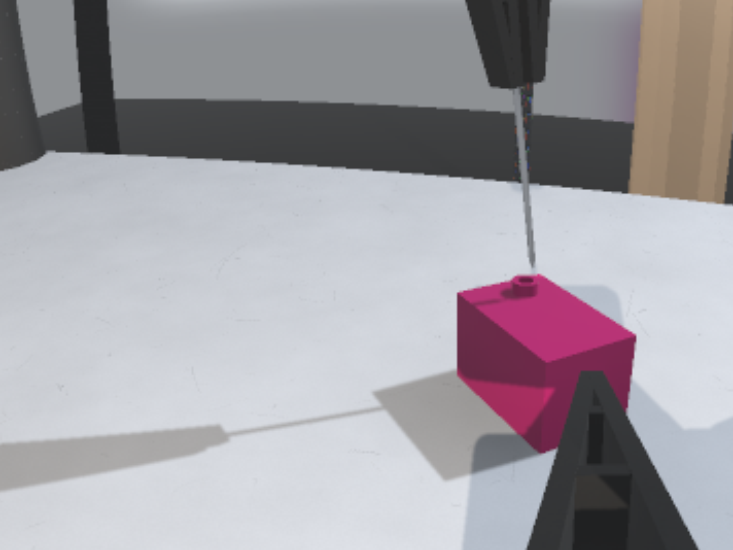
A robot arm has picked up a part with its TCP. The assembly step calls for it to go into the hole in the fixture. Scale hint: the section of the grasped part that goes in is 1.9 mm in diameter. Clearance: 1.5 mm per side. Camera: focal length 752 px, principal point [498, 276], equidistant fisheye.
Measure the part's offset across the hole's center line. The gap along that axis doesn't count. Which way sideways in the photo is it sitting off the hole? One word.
right
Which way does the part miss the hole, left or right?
right
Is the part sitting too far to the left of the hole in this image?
No
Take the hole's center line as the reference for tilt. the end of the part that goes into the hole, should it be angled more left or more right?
left
